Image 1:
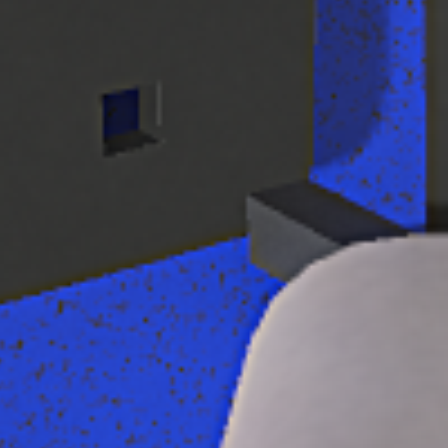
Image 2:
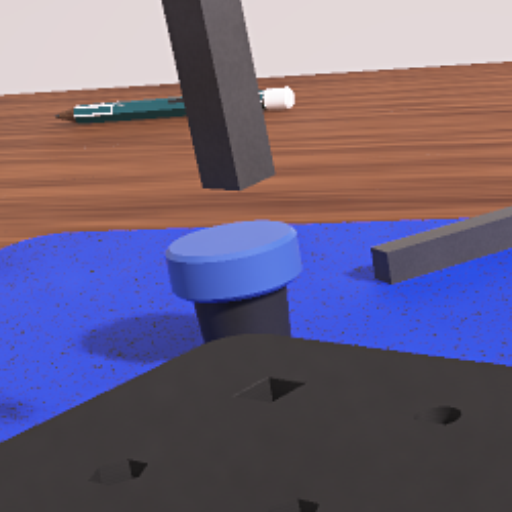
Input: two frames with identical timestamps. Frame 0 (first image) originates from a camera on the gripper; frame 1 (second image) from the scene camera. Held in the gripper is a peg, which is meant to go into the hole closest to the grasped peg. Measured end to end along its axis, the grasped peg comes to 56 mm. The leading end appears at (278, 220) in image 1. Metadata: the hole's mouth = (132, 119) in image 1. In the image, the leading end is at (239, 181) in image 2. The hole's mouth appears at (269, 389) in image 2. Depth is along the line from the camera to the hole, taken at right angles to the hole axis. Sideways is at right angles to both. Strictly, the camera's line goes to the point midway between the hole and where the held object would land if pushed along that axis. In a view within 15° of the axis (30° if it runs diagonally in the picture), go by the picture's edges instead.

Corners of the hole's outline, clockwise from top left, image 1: (102, 95), (159, 83), (161, 143), (105, 156)
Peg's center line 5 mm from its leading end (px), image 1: (304, 234)
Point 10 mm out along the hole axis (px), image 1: (173, 145)
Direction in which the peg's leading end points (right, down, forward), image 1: [-0.64, -0.18, 0.75]
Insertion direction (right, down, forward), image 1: [-0.65, -0.24, 0.72]
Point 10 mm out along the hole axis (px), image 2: (259, 329)
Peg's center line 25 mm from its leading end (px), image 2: (204, 15)
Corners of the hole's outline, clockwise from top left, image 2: (233, 395), (268, 376), (305, 382), (271, 402)
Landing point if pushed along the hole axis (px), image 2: (275, 388)
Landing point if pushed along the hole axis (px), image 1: (127, 125)
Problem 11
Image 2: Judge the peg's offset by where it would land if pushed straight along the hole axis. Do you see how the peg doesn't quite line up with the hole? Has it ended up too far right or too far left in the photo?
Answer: It's ended up too far right.
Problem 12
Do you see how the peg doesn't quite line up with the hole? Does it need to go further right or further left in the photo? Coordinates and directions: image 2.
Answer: It needs to go further left.
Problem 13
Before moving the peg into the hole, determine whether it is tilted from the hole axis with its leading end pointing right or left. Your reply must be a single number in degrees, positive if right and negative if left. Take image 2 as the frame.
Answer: 2
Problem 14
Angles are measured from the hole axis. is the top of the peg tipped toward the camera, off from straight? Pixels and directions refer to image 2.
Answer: yes
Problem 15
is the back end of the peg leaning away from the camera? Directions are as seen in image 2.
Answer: no
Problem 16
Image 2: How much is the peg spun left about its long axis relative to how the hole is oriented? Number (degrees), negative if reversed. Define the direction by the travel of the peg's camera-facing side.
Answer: 0
